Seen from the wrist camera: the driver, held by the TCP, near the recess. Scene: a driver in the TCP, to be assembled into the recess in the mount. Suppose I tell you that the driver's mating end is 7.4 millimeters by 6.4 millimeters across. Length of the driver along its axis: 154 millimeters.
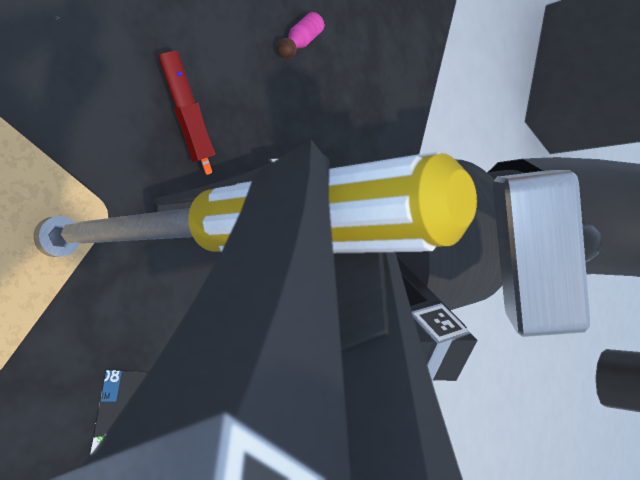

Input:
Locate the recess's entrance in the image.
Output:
(60, 236)
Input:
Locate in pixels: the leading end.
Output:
(70, 233)
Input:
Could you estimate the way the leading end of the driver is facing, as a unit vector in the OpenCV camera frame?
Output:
[-0.71, 0.03, 0.70]
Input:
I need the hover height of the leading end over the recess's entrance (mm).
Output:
20 mm
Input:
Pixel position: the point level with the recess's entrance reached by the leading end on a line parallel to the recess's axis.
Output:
(49, 235)
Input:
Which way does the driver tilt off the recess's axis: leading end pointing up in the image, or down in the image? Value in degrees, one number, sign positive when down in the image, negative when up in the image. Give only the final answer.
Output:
0
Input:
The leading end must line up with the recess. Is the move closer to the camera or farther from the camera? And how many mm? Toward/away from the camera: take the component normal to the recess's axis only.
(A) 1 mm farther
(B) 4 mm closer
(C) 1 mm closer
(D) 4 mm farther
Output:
D
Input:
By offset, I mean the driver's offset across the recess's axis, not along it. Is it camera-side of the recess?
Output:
Yes.
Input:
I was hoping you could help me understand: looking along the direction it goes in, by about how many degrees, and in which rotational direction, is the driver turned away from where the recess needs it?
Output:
13° counterclockwise
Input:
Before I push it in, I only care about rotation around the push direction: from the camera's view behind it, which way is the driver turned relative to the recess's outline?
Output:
Counterclockwise
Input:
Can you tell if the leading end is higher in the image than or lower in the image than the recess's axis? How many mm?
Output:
higher, 1 mm
